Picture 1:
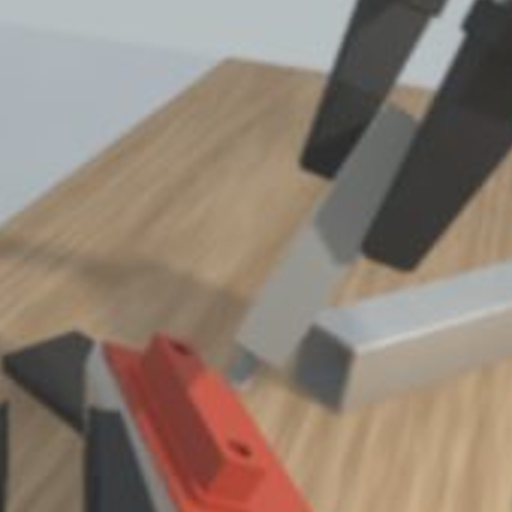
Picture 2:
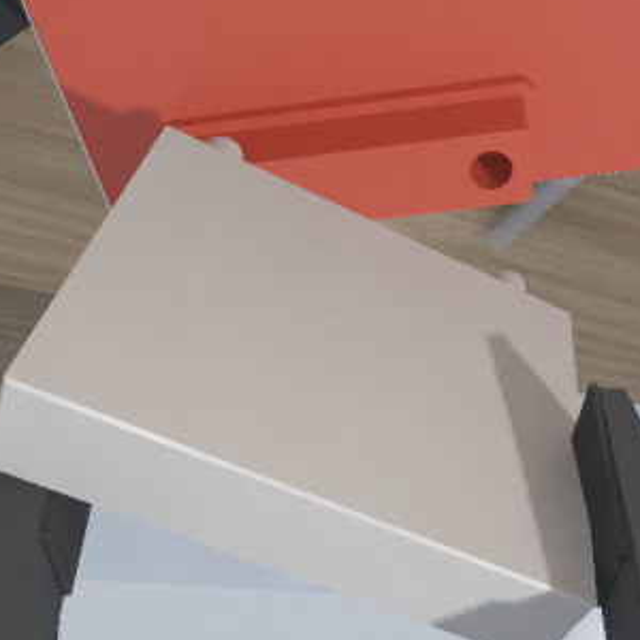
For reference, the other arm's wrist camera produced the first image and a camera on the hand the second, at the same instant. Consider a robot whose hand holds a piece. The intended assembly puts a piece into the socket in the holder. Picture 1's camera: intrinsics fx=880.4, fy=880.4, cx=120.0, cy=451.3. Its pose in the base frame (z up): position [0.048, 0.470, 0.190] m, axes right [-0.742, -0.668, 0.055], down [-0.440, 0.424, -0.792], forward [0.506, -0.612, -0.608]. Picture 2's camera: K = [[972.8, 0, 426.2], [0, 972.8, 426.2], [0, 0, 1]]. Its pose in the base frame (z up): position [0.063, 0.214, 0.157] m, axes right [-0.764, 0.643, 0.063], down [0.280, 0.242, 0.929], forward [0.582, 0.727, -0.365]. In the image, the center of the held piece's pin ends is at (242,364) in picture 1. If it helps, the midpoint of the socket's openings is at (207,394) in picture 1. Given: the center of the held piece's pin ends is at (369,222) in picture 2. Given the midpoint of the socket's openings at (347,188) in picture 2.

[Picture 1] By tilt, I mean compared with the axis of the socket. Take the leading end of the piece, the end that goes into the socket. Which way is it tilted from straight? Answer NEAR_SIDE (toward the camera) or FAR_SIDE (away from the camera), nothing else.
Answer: NEAR_SIDE
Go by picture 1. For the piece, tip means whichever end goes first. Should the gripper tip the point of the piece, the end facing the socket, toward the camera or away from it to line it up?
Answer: Away from it
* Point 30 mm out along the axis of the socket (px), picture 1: (266,295)
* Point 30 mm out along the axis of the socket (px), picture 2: (337,305)
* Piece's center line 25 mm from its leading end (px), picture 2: (349,315)
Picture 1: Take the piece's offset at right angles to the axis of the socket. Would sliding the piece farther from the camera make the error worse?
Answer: No
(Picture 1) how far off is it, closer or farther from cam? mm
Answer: closer, 2.6 mm
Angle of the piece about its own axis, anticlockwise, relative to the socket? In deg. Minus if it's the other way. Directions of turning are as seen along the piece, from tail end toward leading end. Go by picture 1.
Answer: -34
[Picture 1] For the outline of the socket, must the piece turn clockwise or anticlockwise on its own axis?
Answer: Anticlockwise
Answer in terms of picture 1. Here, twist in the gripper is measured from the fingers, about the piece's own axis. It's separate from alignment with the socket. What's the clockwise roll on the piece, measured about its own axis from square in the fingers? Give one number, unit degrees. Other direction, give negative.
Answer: +21
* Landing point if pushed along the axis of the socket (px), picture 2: (372,176)
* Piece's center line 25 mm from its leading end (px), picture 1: (300,278)
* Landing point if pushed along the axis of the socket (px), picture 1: (217,405)
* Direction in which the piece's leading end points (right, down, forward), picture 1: [-0.50, 0.78, 0.37]
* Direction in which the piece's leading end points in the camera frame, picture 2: [0.06, -0.64, 0.76]
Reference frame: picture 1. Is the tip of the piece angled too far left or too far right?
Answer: Too far left
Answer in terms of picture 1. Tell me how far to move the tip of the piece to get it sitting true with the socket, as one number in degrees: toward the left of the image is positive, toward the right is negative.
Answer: -3°
